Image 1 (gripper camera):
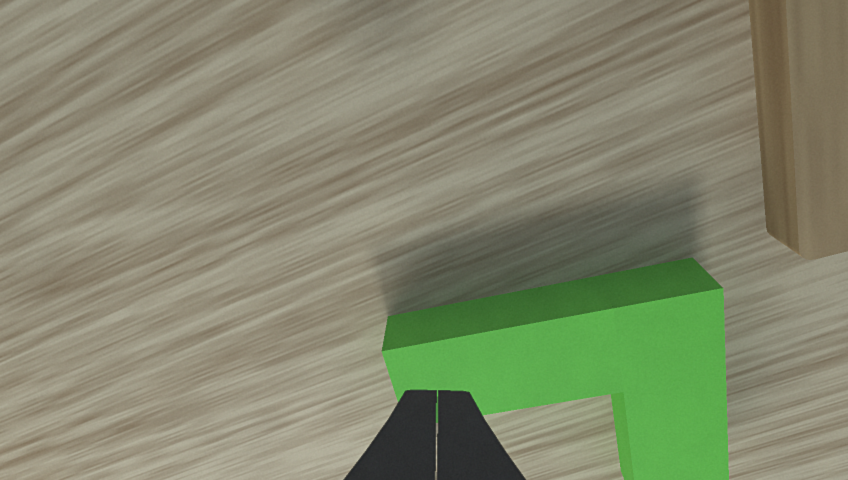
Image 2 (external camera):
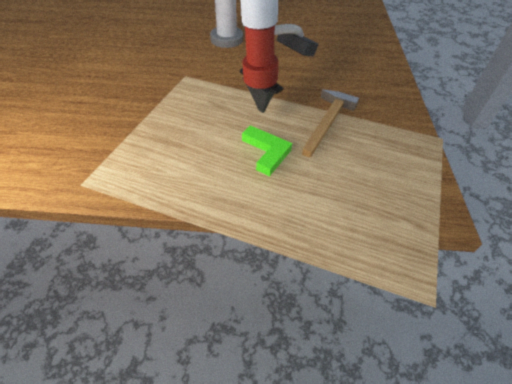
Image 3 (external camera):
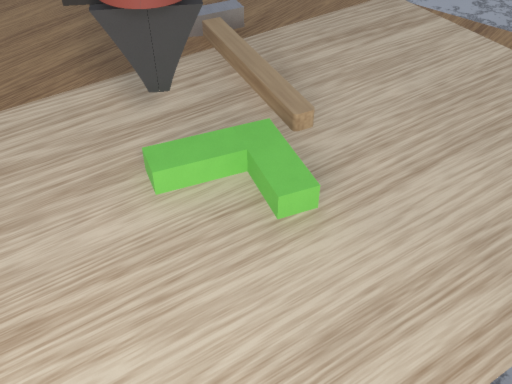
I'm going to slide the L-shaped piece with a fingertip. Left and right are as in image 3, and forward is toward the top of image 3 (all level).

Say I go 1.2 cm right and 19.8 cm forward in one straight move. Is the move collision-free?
Yes.
